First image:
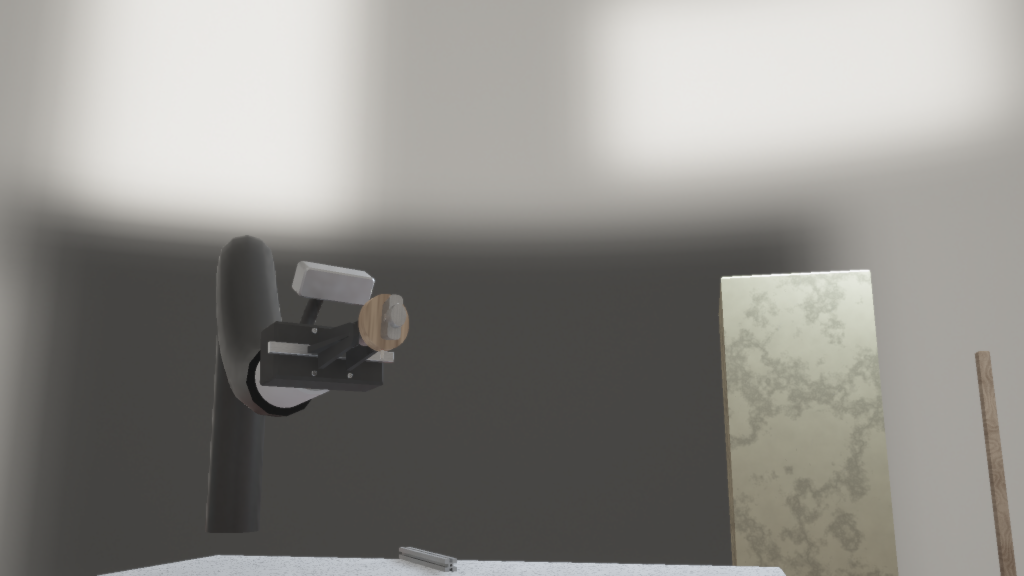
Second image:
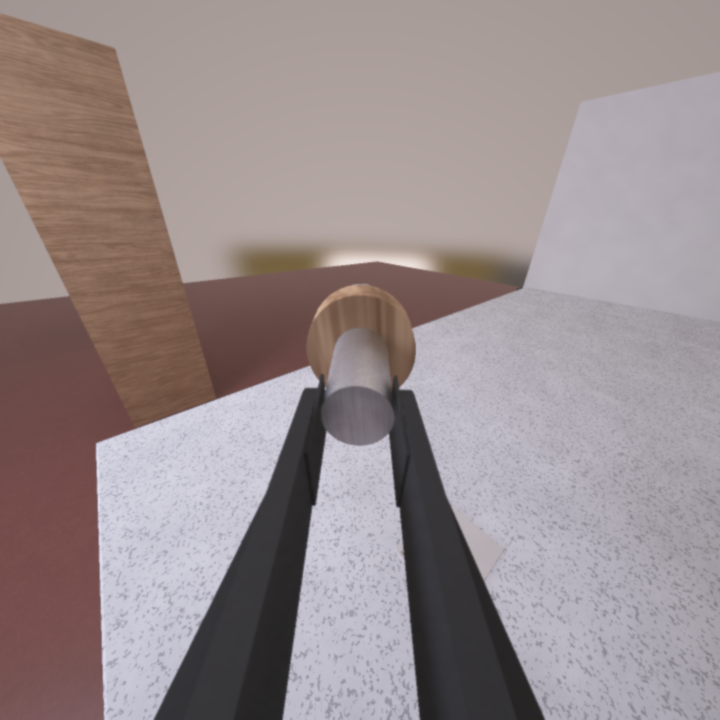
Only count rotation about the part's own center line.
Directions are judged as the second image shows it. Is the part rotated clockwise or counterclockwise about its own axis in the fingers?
counterclockwise

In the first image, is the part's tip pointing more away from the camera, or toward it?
toward
